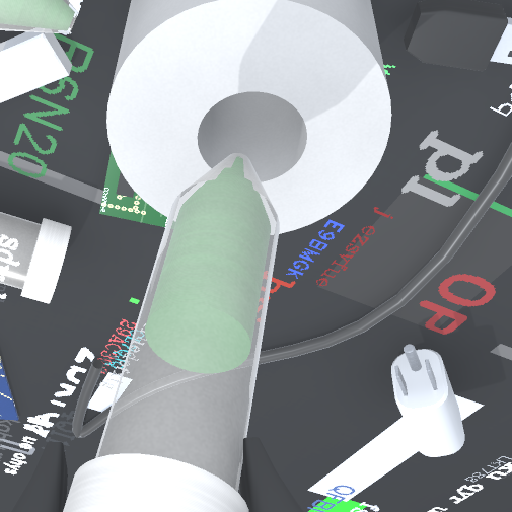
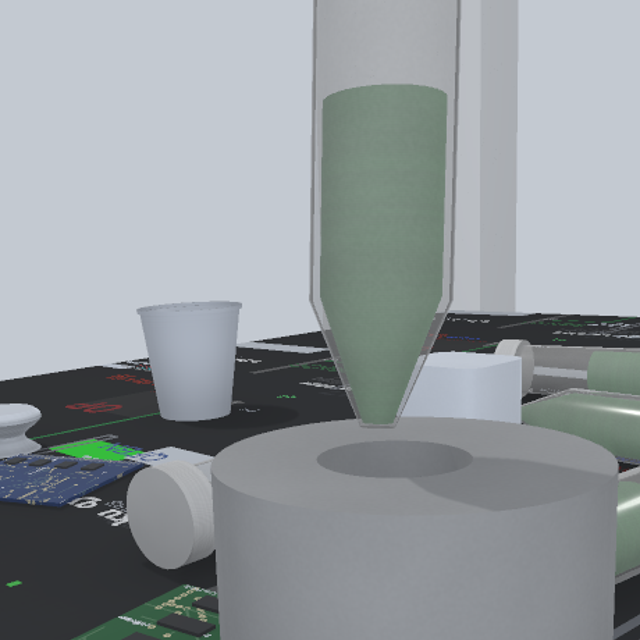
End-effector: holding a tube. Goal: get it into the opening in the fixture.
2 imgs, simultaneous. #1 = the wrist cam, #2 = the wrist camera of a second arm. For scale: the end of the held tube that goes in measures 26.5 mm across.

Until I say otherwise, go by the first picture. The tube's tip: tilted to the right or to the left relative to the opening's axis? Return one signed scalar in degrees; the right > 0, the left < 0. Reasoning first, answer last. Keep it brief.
Tip at (238, 163)
50 mm back along its center line: (205, 303)
If it were straight, that would be at (234, 307)
The difference has a component of 28.6 px to the left
At about 4.61 px/mm, that's 28.6 / 4.61 = 6.2 mm
Its rear end leans asin(6.2 / 50) = 7° that way, so its tip points to the right
Answer: 7

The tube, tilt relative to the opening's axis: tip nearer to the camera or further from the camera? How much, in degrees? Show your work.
If it were straight, the tube would be seen about 38° from end-on
It's seen about 38° from end-on
Its rear end leans 38 - 38 = 0°
Answer: 0°

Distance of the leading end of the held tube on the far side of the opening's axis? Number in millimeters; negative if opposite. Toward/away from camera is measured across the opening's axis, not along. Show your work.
The first picture: tip at (238, 163), opening at (251, 139)
The second picture: tip at (377, 426), opening at (393, 457)
Let g be the gap along the axis, d the offset away from the first picture's camera, and s the offset to the right in the first picture
s ≈ -3.5 mm
In the first picture it looks 5.9 mm out along the axis: 0.59 g + 0.81 d + 0.01 s = 5.9
In the second picture it looks 5.9 mm out along the axis: 0.97 g + 0.05 d - 0.24 s = 5.9
Solving: g = 5.0 mm, d = 3.7 mm
Answer: 3.7
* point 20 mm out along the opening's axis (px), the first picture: (251, 189)
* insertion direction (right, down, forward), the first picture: [0.07, -0.76, 0.65]
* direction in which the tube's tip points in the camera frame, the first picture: [0.20, -0.75, 0.64]
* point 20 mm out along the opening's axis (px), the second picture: (391, 350)
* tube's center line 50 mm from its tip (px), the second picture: (383, 157)
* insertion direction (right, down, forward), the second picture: [0.06, 0.98, 0.20]
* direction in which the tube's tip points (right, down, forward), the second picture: [0.00, 1.00, 0.09]
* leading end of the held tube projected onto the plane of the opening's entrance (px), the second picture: (378, 452)
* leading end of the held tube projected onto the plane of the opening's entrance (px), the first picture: (238, 151)
